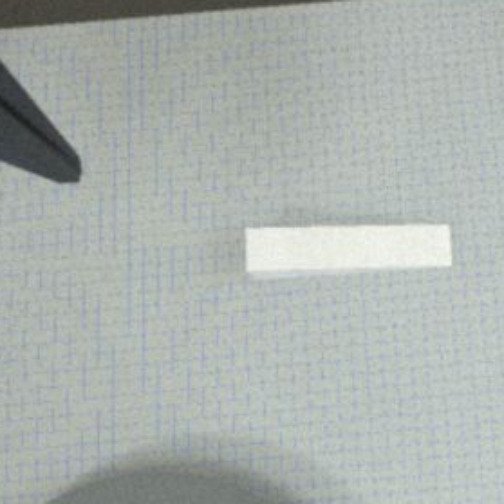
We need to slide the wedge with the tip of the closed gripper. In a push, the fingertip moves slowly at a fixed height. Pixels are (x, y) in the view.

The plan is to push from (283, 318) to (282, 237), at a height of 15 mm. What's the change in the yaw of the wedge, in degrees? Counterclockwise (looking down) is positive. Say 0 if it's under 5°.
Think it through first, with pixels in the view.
In the view, it goes mostly up.
The center of mass is at (327, 251). Projected to the push's height, it's at (324, 247).
The push's line passes left of the center of mass.
Pushing up, left of the center of mass, turns it clockwise.
Answer: -22
